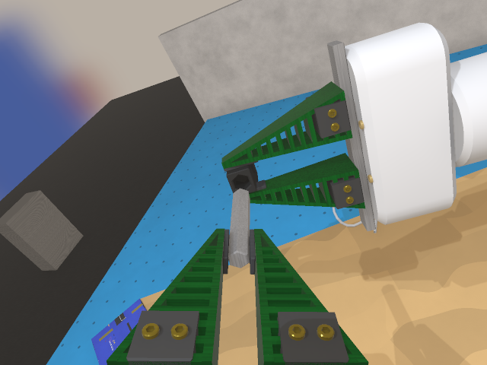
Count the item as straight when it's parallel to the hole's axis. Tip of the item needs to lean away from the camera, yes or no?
Yes
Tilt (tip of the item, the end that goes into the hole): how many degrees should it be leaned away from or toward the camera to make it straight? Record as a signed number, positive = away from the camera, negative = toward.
2.3°
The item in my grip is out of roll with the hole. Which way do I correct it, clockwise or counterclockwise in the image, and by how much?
Counterclockwise, by 8.0°.
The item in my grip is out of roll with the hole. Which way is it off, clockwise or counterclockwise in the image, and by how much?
Clockwise, by 8.0°.
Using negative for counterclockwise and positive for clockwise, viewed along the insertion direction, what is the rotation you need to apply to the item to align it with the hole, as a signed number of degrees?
-8.0°
